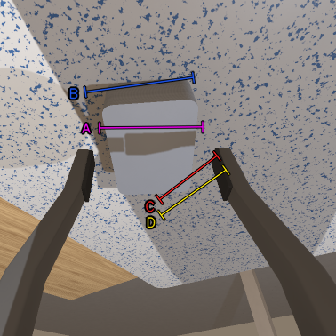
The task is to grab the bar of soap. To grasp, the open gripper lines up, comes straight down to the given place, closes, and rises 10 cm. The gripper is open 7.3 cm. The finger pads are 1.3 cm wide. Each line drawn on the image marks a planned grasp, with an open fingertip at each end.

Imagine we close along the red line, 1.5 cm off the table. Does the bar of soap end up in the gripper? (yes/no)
no
